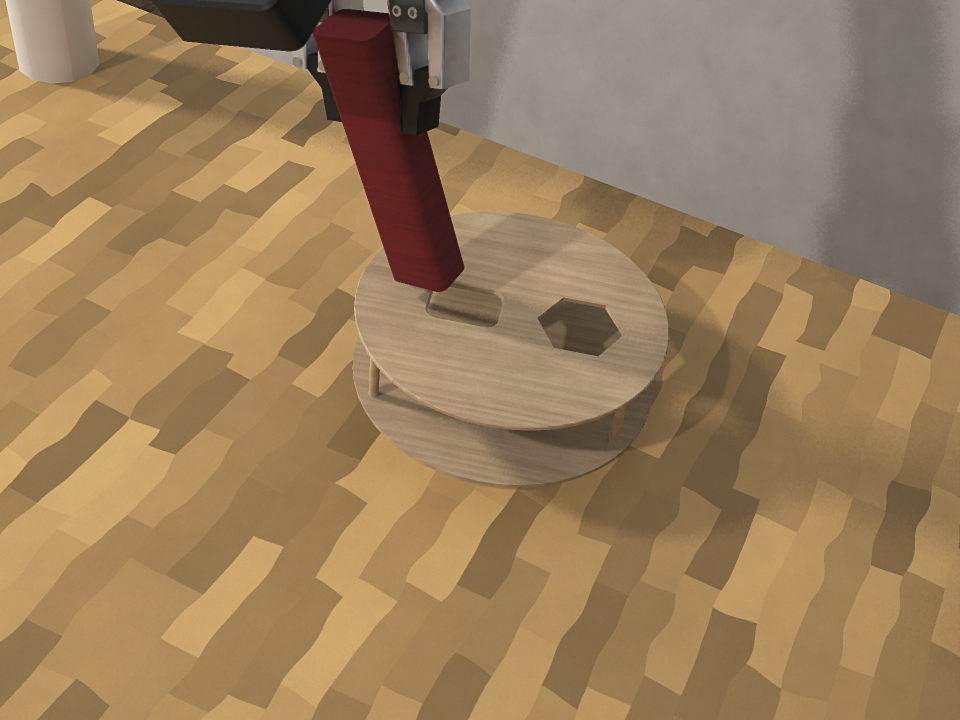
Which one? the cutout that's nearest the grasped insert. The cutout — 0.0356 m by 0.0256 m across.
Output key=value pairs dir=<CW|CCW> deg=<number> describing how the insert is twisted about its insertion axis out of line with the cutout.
dir=CW deg=22.1
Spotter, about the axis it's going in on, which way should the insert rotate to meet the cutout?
Counterclockwise
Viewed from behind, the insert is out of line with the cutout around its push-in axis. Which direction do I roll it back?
Counterclockwise
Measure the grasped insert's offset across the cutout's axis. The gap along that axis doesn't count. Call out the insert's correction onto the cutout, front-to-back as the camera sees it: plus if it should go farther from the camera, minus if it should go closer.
-5.3 mm
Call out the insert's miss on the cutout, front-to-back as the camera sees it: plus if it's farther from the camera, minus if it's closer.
+5.3 mm
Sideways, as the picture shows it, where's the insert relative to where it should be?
Too far left
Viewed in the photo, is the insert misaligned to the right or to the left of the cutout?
Left
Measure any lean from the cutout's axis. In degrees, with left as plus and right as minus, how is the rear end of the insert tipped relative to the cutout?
+17.3°
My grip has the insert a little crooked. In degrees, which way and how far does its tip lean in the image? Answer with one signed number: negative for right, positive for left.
-17.3°
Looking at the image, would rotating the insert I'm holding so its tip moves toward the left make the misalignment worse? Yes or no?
No
